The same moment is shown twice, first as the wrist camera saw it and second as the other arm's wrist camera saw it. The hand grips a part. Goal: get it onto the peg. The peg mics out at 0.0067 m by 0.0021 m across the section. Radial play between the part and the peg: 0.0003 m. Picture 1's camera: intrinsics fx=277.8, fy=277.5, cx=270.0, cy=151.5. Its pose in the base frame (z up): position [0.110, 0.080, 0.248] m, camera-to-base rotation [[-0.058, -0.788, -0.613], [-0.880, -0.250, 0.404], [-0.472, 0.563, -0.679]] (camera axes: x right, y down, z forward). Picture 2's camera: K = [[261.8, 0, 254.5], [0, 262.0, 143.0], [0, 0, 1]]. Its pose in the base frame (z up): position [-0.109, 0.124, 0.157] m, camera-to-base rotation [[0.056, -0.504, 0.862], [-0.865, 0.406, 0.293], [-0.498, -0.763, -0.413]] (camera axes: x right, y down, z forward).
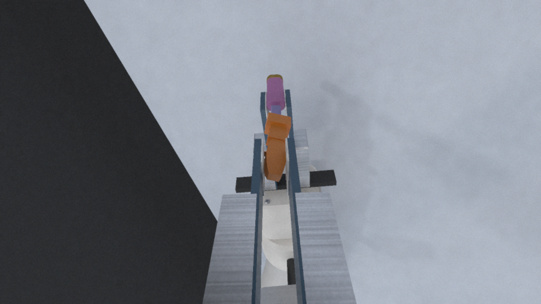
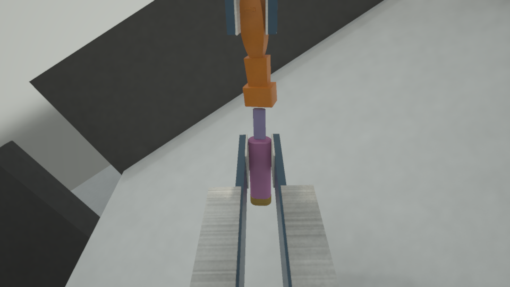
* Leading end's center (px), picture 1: [278, 121]
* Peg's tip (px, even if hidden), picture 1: [276, 119]
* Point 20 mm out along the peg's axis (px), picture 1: [277, 137]
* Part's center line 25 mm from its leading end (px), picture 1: [276, 144]
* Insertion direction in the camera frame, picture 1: [0.00, -0.61, 0.79]
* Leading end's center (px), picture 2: [261, 103]
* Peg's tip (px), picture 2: [259, 108]
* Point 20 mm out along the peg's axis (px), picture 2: [258, 69]
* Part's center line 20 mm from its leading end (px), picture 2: [257, 64]
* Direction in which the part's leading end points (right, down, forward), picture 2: [0.09, 0.86, 0.50]
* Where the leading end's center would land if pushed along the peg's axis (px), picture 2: [261, 107]
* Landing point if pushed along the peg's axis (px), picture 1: [278, 119]

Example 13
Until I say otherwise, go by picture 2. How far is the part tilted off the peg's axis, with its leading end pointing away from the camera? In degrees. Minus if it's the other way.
0

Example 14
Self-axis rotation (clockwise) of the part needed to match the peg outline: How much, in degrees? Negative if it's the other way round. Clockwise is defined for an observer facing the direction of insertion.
-14

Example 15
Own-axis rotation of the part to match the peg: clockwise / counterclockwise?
Counterclockwise

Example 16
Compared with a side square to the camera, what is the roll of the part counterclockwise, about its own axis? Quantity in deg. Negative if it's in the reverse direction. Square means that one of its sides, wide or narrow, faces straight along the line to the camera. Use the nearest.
-19

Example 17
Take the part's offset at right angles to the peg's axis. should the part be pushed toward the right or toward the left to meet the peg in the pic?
toward the left

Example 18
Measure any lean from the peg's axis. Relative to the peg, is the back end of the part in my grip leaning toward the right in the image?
No

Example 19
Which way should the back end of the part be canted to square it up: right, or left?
It should be canted right.

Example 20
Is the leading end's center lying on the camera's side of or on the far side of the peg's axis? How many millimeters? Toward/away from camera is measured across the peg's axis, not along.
0 mm

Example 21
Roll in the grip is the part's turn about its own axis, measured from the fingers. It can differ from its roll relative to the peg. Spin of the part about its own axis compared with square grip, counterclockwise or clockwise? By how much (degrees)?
14 deg clockwise

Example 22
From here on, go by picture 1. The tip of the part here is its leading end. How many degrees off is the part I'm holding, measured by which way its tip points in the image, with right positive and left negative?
4°

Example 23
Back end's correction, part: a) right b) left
a
